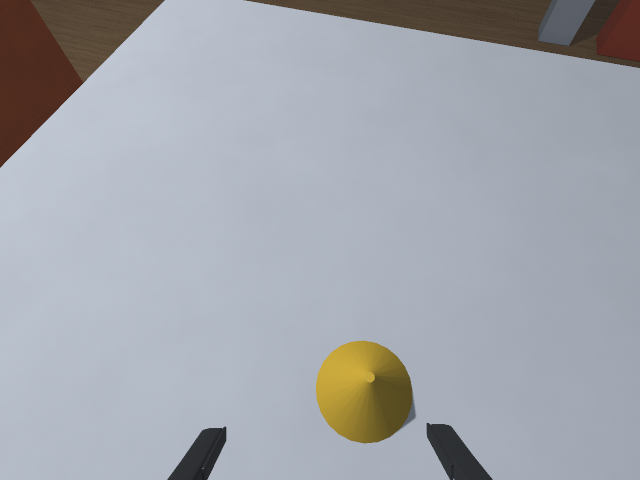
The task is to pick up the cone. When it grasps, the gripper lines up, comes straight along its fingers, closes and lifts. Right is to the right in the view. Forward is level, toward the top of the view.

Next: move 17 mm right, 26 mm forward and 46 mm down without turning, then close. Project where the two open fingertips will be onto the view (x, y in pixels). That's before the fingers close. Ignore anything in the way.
(294, 375) and (432, 372)

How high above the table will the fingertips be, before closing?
21 mm

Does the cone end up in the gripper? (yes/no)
no
